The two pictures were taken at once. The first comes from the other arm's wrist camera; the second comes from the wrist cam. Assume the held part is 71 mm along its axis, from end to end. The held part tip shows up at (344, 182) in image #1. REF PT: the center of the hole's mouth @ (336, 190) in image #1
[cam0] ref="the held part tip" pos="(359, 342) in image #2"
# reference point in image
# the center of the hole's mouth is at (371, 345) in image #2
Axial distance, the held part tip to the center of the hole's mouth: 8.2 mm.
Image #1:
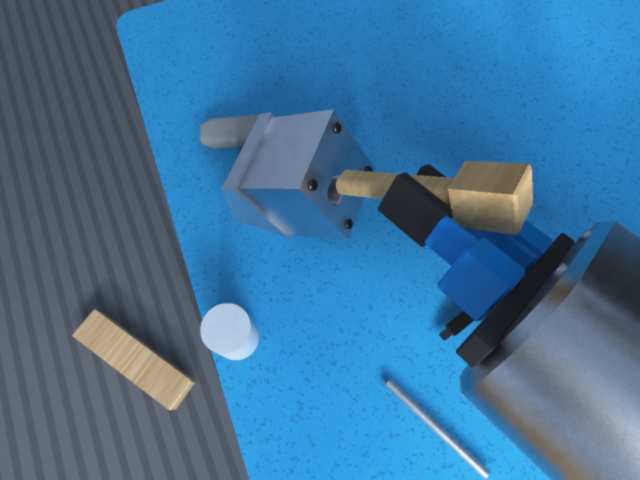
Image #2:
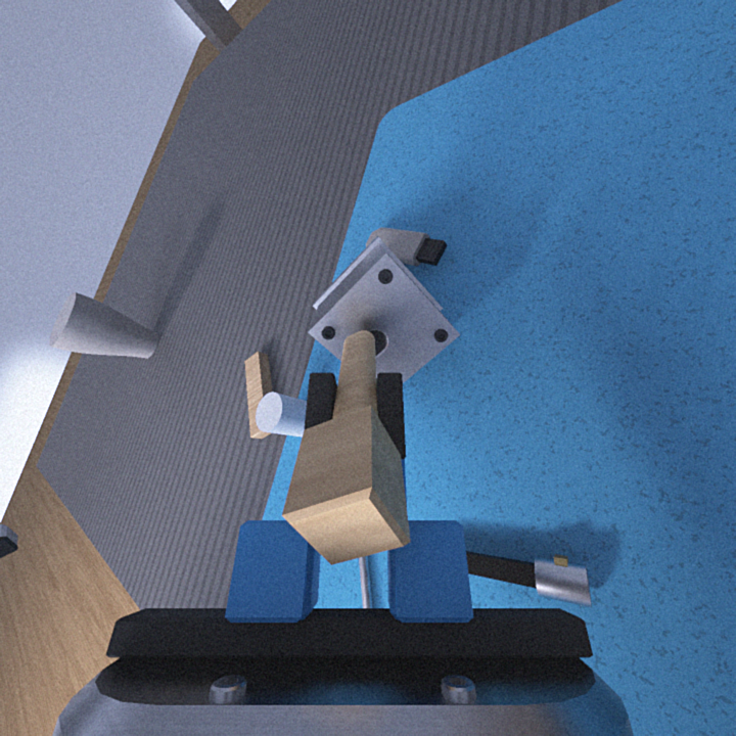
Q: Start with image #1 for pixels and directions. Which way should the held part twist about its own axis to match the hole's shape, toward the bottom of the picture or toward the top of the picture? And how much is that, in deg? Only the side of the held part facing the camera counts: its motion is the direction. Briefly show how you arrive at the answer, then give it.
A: Across its tip, its midline runs from (341, 174) to (346, 189)
Matched to the hole, that would run from (339, 176) to (348, 187)
So it's rolled about 19° toward the top of the picture
So: 19° down
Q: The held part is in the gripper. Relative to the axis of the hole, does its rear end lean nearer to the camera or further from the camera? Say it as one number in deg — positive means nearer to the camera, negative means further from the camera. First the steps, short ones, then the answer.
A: If it were straight, the held part would be seen about 55° from end-on
It's seen about 54° from end-on
Its rear end leans 55 - 54 = 1° nearer to the camera, so its tip points further from the camera
So: 1
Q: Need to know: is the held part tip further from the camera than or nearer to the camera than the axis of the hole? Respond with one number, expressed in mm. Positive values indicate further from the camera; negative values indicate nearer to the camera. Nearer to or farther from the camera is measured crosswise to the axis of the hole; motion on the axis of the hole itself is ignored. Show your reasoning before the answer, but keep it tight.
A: Image #1: tip at (344, 182), hole at (336, 190)
Image #2: tip at (359, 342), hole at (371, 345)
Let g be the gap along the axis, d the offset away from image #1's camera, and s the offset downward in image #1
s ≈ -3.5 mm
In image #1 it looks 3.3 mm out along the axis: 0.81 g + 0.59 d + 0.01 s = 3.3
In image #2 it looks -4.3 mm across the axis (right is positive): 0.95 d - 0.32 s = -4.3
Solving: g = 8.3 mm, d = -5.7 mm
So: -5.7
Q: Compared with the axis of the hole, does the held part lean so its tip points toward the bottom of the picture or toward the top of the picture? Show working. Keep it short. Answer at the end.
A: Tip at (344, 182)
50 mm back along its center line: (461, 193)
If it were straight, that would be at (463, 181)
The difference has a component of 12.2 px toward the bottom of the picture
At about 2.94 px/mm, that's 12.2 / 2.94 = 4.1 mm
Its rear end leans asin(4.1 / 50) = 5° that way, so its tip points toward the top of the picture
So: up
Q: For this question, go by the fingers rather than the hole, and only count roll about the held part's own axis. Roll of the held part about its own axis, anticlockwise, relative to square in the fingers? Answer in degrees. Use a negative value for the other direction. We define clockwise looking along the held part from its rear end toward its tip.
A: 25
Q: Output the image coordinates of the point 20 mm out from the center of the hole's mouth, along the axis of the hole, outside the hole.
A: (375, 190)
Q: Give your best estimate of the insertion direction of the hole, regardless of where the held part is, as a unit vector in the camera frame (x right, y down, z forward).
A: [-0.78, -0.07, 0.62]
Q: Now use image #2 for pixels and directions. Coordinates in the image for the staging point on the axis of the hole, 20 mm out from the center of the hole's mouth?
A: (374, 368)
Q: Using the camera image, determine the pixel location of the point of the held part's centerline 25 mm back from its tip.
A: (357, 381)
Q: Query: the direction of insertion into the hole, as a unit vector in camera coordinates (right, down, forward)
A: [-0.05, -0.44, 0.89]
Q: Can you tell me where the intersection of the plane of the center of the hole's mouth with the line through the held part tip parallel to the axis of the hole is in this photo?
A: (359, 334)
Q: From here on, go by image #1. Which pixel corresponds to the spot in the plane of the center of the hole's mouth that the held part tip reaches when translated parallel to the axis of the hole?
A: (328, 182)
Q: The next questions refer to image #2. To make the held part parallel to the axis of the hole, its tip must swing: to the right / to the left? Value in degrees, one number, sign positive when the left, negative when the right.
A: 3
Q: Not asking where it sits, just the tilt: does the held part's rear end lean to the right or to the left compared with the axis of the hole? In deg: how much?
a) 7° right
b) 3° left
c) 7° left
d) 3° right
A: b
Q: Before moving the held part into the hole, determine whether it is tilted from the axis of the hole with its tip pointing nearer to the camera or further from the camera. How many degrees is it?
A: 4° nearer
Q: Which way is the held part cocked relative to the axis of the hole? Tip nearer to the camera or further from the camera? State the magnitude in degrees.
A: 4° nearer
